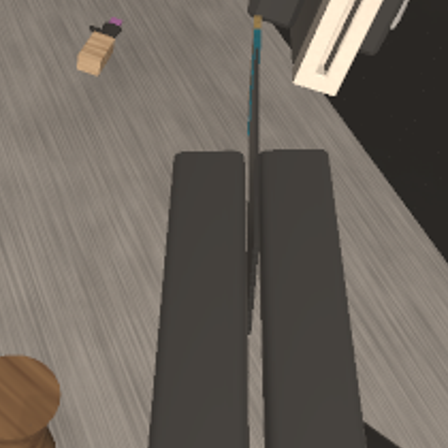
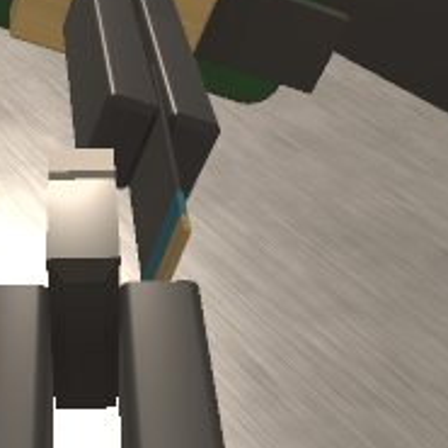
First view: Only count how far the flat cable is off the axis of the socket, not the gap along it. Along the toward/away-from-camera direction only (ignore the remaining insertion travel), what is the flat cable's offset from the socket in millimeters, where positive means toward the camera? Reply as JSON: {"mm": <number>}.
{"mm": -4.0}

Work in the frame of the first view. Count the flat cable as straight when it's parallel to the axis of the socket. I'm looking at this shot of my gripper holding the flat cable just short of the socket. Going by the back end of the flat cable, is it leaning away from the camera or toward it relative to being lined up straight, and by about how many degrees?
Away from the camera, 3°

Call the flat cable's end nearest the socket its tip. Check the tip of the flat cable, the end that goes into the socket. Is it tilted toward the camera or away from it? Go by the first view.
Toward the camera

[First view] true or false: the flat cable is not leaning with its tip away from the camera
true

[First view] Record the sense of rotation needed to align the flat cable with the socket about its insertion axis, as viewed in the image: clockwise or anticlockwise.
clockwise

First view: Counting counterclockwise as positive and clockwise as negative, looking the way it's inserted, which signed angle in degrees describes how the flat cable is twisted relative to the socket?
16°

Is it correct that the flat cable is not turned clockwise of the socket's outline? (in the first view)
Yes

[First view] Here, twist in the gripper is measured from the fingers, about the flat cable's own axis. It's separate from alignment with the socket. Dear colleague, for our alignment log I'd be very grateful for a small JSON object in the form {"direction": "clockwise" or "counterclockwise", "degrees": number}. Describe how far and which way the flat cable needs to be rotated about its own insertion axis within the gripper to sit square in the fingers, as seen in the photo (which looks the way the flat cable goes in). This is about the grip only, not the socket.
{"direction": "counterclockwise", "degrees": 4}

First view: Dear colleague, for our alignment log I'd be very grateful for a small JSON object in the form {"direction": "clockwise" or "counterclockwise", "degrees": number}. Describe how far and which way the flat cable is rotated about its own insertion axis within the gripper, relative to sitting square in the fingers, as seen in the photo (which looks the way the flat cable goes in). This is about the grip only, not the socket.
{"direction": "clockwise", "degrees": 4}

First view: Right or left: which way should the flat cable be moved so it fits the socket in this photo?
right

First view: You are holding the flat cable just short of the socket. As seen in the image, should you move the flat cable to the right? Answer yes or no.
Yes
